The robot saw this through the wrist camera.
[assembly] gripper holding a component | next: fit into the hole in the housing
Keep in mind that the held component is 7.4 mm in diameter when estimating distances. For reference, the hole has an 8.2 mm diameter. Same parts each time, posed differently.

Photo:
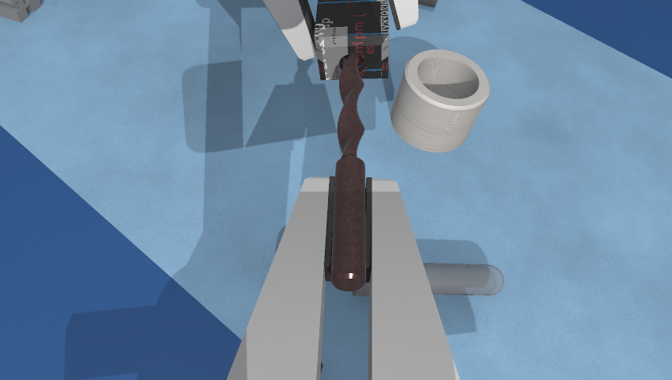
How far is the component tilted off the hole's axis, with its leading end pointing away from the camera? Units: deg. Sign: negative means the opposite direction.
+6

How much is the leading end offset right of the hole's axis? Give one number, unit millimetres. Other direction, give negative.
0

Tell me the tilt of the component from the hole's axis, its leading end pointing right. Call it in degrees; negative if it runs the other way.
-1

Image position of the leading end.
(352, 62)

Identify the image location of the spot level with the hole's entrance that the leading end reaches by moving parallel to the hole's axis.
(352, 61)

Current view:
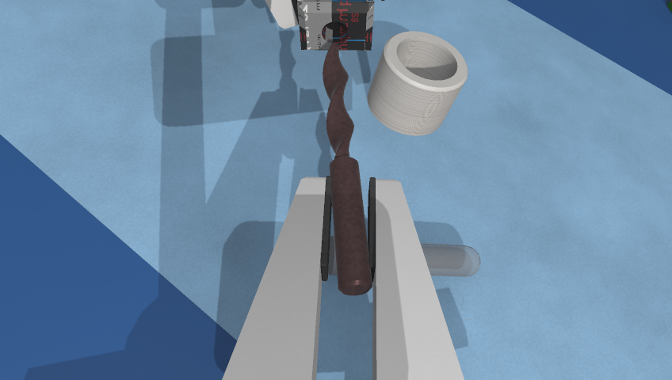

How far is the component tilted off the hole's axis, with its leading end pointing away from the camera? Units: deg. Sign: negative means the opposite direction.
+1

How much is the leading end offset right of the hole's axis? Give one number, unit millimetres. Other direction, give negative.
0

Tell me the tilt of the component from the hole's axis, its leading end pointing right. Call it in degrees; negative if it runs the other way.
-5

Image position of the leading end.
(333, 51)

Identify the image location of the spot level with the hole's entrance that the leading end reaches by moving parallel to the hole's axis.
(333, 41)

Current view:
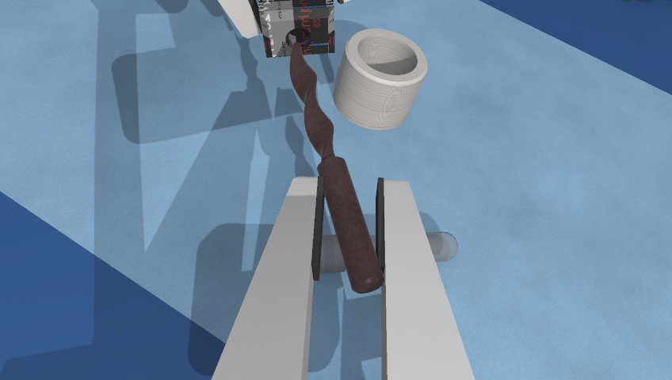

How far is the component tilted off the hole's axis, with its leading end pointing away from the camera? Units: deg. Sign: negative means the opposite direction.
0

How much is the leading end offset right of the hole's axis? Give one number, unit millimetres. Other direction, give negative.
-1

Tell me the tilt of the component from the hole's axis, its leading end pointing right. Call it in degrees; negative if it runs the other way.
-9

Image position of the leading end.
(296, 51)

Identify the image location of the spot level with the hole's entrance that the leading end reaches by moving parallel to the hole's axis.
(294, 35)

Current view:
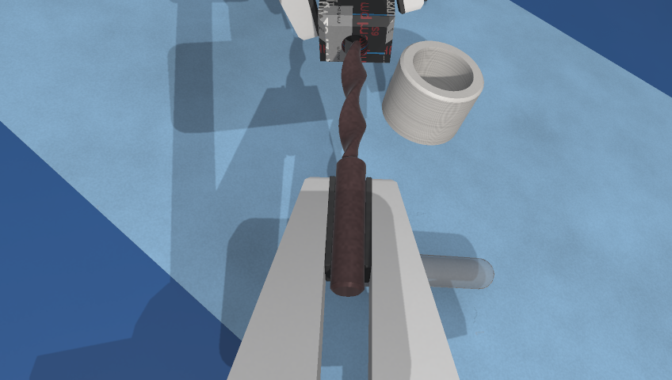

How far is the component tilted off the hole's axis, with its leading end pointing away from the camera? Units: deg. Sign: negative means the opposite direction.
0

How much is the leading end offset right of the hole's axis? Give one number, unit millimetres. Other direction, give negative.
0

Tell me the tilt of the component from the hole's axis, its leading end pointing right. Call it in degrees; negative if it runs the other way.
0

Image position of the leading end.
(354, 50)

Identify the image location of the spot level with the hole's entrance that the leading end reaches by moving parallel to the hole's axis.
(355, 45)

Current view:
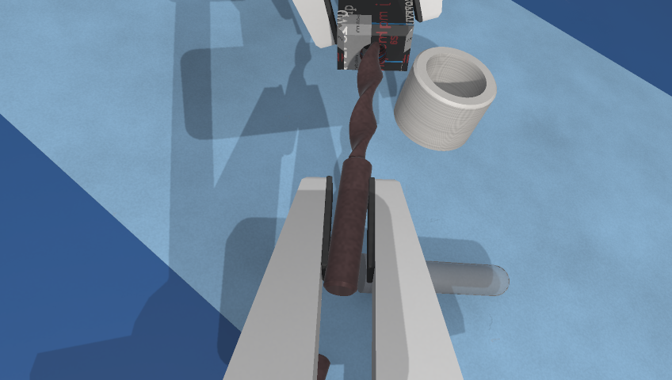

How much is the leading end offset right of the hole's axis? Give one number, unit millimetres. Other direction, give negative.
0

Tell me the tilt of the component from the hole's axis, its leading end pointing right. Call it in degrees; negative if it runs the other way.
+5

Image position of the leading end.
(373, 51)

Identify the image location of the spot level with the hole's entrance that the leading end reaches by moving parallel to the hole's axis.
(373, 50)

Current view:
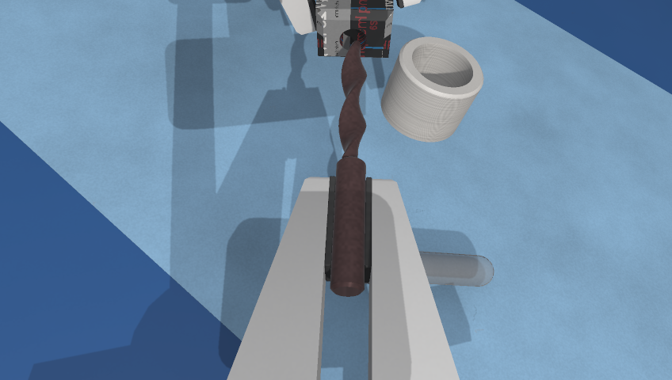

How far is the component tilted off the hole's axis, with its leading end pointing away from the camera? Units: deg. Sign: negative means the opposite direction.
0

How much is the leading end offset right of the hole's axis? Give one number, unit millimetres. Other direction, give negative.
+1

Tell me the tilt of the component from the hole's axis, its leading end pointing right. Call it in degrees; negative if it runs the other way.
0

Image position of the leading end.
(354, 50)

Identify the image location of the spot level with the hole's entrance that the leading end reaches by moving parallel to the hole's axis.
(355, 45)

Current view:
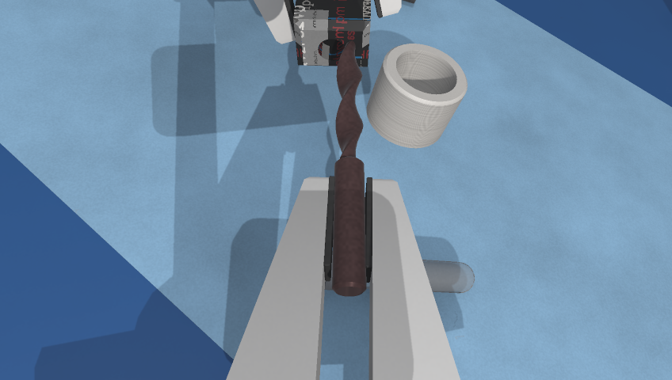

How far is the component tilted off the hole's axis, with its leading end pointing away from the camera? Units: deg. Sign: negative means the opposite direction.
0

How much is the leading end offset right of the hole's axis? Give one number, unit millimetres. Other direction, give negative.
+5

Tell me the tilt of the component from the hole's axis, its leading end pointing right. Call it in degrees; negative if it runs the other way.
-2

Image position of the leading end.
(349, 50)

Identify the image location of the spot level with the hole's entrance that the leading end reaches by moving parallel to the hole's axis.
(349, 49)

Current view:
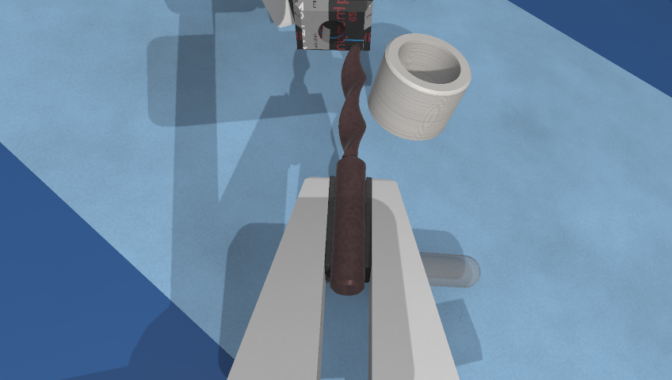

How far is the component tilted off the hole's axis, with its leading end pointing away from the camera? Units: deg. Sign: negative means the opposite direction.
+1

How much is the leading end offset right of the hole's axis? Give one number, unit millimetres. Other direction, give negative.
+7

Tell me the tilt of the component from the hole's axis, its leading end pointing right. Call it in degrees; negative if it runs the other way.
0

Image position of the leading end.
(354, 52)

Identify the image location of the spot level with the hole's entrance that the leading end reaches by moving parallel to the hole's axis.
(354, 52)
